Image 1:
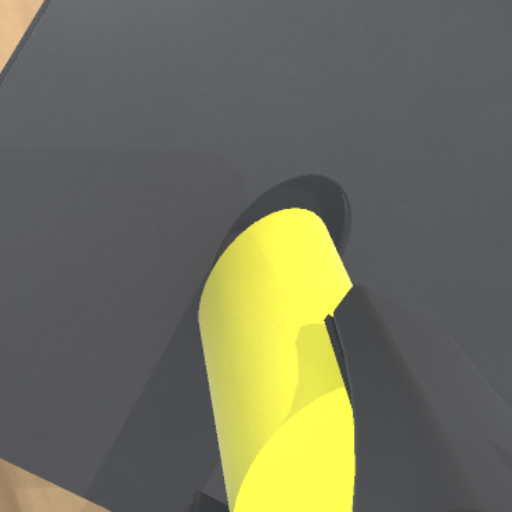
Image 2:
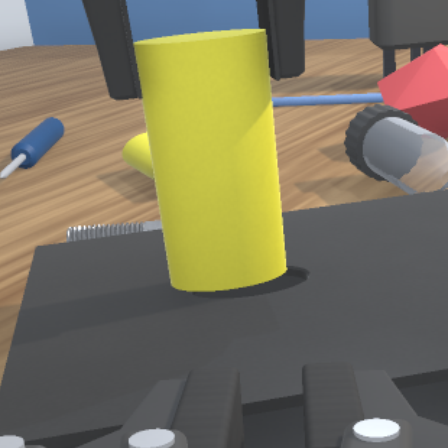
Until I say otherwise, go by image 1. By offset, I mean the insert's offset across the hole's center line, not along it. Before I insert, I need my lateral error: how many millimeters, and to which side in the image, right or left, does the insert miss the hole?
3.1 mm, left

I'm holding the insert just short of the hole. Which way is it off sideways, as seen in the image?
Left.

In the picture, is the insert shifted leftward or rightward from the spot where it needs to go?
It's shifted leftward.

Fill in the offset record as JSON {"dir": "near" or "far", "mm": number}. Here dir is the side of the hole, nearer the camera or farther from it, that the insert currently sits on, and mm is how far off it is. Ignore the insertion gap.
{"dir": "far", "mm": 2.3}
